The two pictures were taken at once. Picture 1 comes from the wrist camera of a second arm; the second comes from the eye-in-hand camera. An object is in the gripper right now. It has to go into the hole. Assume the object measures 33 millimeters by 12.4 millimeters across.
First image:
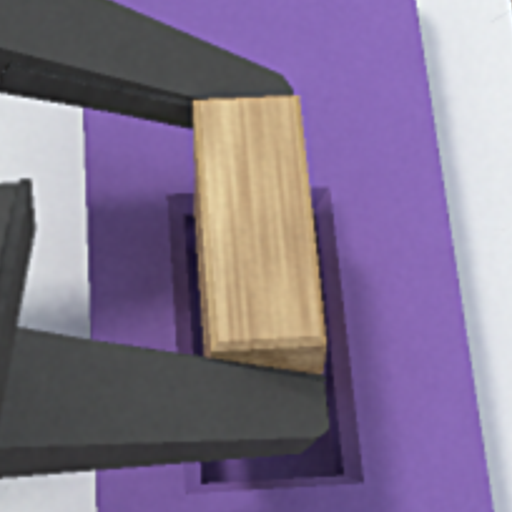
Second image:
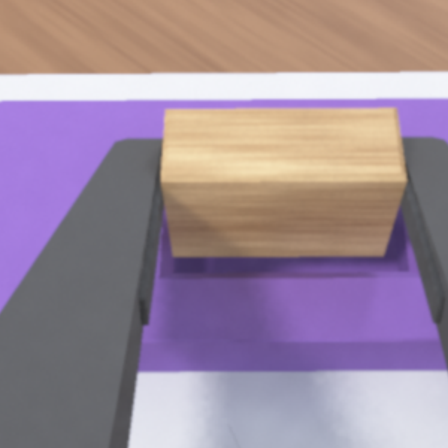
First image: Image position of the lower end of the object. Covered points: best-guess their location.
[252, 316]

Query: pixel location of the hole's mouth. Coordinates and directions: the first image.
[261, 332]

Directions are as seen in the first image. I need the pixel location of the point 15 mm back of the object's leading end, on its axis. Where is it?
[255, 253]

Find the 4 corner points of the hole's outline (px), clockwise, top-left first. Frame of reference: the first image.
[183, 206], [315, 200], [345, 468], [201, 477]

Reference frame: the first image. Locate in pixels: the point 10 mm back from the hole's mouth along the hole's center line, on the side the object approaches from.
[263, 291]

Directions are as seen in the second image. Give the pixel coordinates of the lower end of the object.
[277, 224]

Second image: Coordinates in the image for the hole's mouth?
[290, 220]

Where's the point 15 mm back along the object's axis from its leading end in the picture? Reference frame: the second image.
[280, 174]

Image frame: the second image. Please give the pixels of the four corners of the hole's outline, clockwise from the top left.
[176, 177], [400, 175], [411, 266], [172, 267]

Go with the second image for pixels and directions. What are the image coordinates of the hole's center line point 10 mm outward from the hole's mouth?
[293, 187]

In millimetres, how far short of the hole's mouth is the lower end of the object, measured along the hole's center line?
0.2 mm

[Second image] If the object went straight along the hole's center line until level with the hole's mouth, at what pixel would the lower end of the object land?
[277, 225]

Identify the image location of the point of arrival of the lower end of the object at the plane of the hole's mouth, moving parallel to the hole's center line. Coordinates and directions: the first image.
[252, 317]

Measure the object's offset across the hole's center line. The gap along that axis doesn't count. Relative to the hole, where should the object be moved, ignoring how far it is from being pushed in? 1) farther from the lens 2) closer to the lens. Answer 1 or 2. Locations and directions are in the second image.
1

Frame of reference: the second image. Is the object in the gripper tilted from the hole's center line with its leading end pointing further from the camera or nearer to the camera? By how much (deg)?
0°

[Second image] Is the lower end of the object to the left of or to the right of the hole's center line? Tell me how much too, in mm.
2.1 mm left
